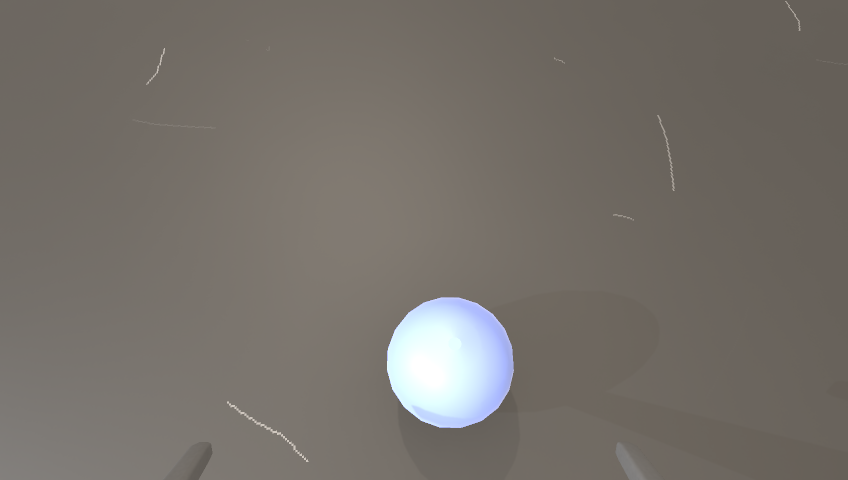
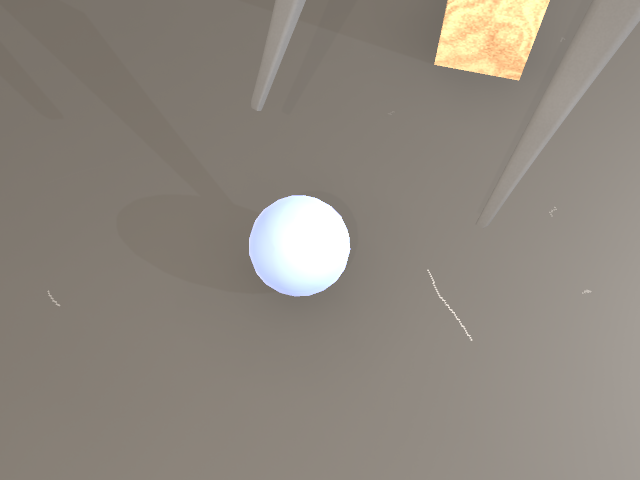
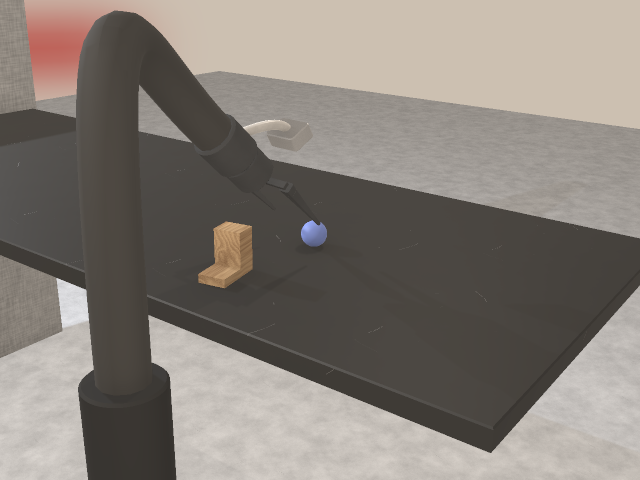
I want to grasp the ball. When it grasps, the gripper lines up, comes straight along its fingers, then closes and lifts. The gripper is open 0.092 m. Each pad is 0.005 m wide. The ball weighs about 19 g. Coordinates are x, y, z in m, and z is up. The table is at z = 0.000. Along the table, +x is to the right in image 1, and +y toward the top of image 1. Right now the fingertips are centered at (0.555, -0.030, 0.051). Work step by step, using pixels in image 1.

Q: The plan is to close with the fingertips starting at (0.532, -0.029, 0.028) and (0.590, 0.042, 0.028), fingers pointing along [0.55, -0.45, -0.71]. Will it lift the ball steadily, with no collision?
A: Open fingertips: (333, 449) and (520, 224)
Their height above the table: 0.028 m
Way in: clear.
The fingers overlap it by 0.007 m from their tips.
They meet a corner or a slope.
That's too steep for friction to hold.
Answer: No
